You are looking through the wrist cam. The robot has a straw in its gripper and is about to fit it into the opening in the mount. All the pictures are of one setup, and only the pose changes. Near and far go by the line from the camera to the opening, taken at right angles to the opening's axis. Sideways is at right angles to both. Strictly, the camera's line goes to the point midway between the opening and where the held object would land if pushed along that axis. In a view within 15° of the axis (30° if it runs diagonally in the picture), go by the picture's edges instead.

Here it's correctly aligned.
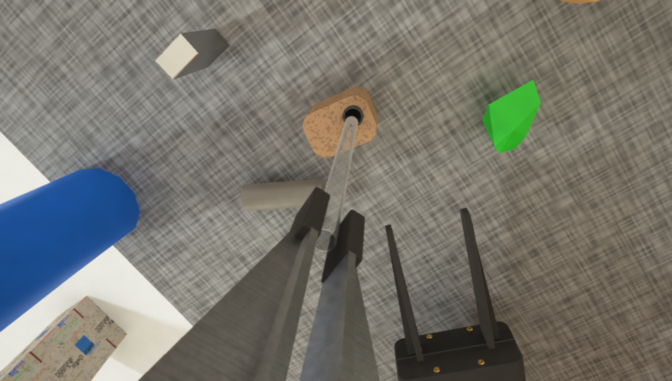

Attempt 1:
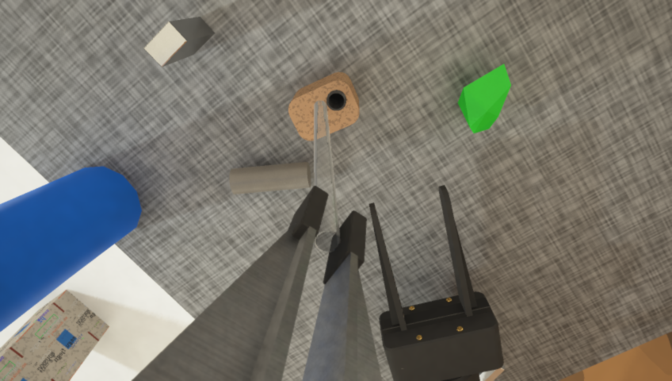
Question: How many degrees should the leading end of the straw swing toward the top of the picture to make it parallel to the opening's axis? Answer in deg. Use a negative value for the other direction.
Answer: -2
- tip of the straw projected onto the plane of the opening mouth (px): (323, 95)

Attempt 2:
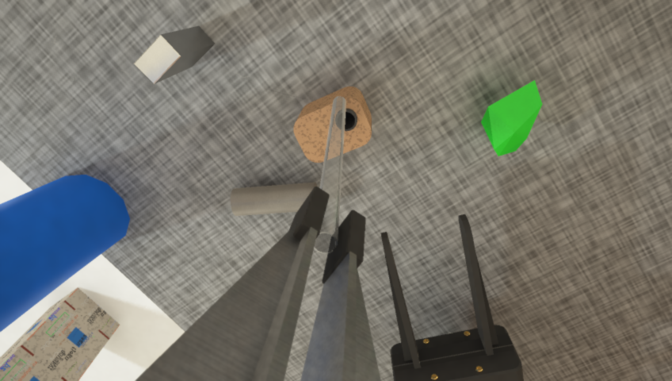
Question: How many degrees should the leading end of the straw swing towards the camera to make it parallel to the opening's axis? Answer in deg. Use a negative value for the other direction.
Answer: -3
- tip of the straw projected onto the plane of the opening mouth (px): (339, 102)

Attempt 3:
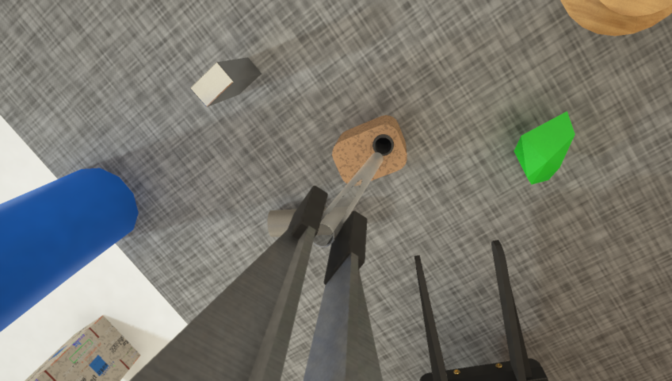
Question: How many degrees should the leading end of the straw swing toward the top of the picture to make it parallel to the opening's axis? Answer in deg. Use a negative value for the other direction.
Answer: 6
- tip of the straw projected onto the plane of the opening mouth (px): (377, 154)

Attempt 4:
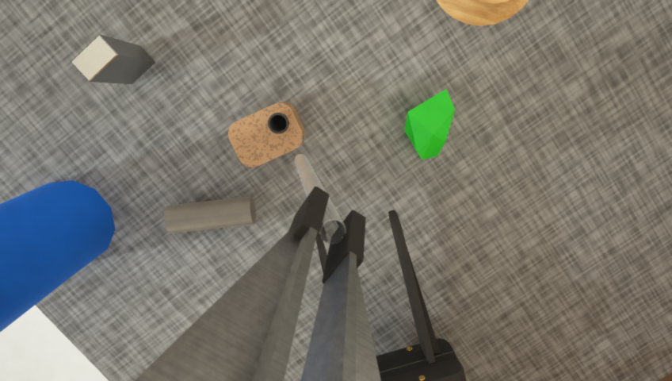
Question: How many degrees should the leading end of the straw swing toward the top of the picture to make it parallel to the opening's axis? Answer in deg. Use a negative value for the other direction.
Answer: 0
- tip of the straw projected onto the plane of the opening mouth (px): (301, 156)

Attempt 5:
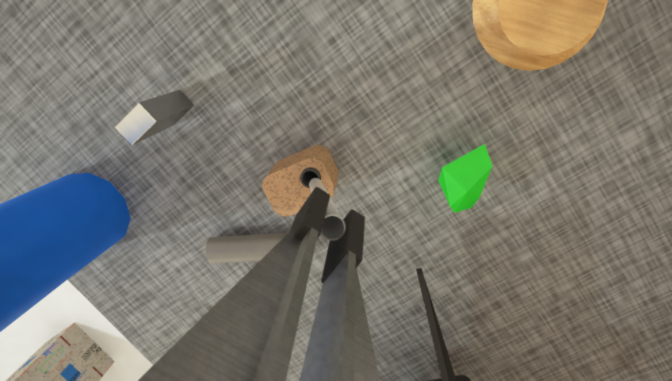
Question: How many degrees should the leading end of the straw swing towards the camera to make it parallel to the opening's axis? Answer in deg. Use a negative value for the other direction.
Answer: 17
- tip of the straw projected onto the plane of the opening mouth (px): (317, 178)

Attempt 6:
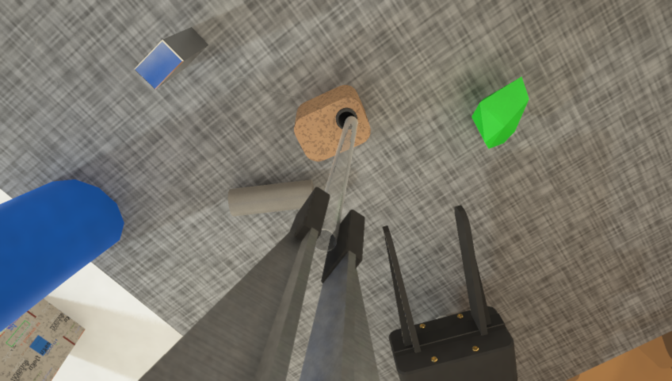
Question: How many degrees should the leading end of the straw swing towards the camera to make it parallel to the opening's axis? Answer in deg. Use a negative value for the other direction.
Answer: 5
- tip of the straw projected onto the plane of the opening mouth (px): (350, 119)

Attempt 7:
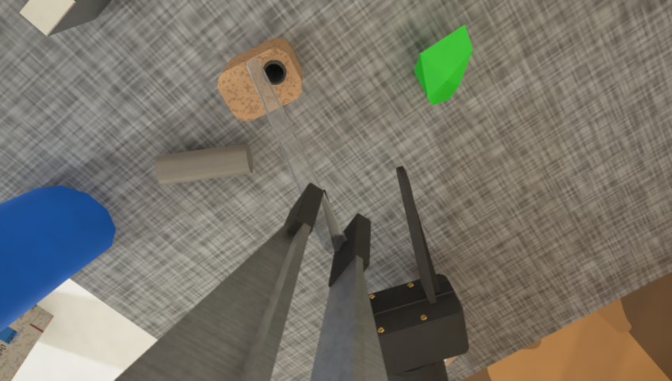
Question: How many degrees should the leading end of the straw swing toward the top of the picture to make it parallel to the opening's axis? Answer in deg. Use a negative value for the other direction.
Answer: -9
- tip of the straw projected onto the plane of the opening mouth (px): (254, 64)
